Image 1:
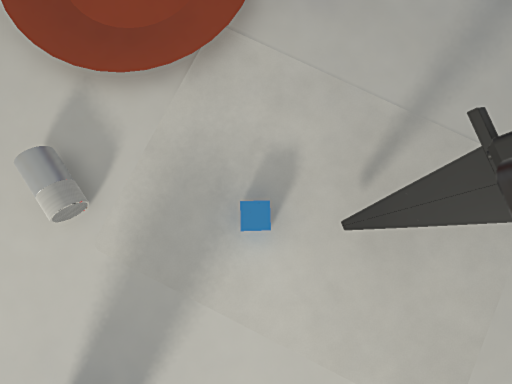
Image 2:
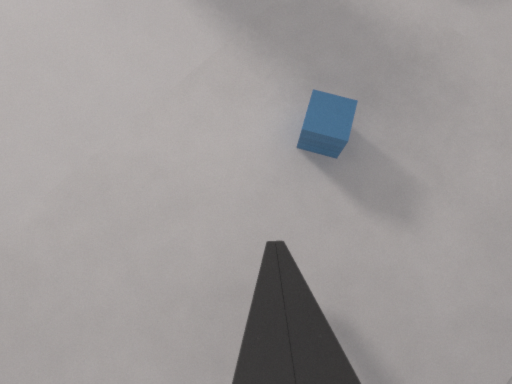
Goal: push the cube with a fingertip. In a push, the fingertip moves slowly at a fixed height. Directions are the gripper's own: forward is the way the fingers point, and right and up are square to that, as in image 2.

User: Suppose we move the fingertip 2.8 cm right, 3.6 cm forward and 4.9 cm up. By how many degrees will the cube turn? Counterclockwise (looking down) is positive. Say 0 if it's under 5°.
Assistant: 0

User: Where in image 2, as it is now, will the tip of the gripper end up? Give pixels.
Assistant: (321, 134)

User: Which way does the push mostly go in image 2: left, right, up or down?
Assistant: up

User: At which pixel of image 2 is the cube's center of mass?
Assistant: (325, 125)
